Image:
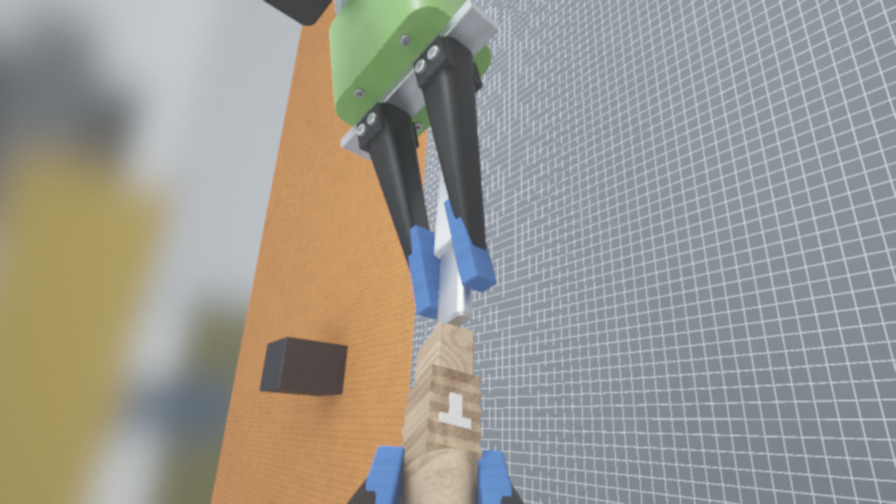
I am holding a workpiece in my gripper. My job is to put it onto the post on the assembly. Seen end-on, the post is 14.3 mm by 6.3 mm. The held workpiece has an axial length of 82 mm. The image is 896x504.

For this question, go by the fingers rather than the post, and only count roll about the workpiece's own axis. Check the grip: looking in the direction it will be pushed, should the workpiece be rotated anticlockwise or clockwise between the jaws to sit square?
It should be rotated anticlockwise between the jaws.
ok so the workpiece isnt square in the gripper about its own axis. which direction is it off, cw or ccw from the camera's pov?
cw
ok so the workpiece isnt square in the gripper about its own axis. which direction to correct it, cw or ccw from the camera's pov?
ccw
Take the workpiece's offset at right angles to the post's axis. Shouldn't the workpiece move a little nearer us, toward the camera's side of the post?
Yes
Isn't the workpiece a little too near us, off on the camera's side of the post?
No
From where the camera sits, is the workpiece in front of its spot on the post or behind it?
behind
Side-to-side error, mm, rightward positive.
-2.8 mm
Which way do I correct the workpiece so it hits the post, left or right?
right
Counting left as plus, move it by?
-2.8 mm
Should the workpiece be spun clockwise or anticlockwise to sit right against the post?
clockwise
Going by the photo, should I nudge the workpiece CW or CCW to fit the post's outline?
Nudge it 19° CW.
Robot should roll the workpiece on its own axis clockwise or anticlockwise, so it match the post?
clockwise
